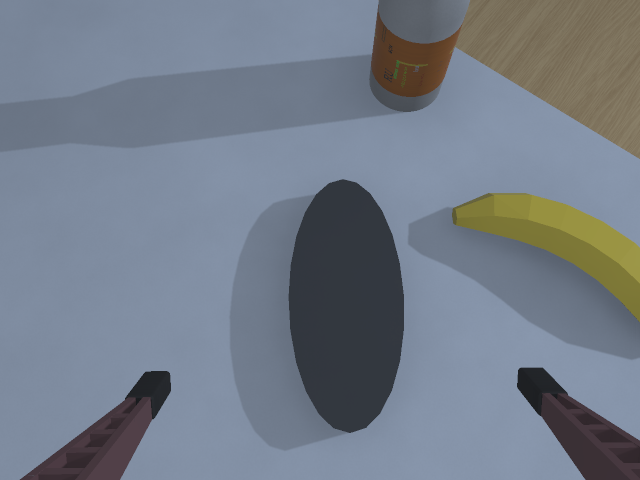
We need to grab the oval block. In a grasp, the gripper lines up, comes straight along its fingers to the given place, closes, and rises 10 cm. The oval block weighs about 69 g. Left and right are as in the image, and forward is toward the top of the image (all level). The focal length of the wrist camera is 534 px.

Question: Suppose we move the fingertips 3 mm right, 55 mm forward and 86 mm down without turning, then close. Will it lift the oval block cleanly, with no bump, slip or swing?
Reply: Yes

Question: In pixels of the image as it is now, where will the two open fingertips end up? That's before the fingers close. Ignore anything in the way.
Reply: [233, 281] and [450, 278]

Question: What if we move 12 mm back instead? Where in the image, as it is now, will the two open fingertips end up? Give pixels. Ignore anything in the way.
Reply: [167, 421] and [521, 417]
